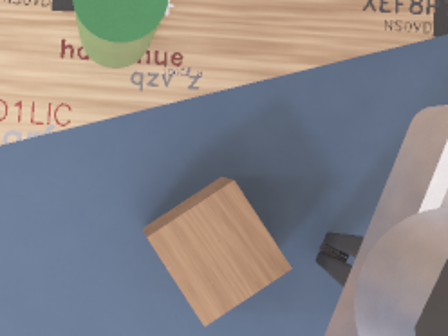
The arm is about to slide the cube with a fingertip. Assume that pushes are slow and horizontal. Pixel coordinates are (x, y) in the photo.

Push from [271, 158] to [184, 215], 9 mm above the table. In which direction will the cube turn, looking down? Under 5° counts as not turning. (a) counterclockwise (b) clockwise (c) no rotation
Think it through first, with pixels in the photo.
In the photo, it goes mostly left.
The center of mass is at [213, 247]. Projected to the push's height, it's at [210, 244].
The push's line passes above the center of mass.
Pushing left, above the center of mass, turns it counterclockwise.
Answer: a
